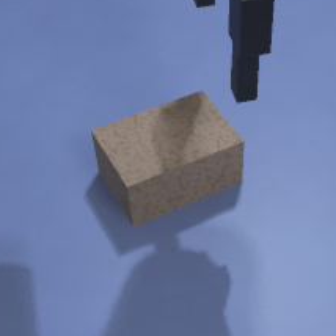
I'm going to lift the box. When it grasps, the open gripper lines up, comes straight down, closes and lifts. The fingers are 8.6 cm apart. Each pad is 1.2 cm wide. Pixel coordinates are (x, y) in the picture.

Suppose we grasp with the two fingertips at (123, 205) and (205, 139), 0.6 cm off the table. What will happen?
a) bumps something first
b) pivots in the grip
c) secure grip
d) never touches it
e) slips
a
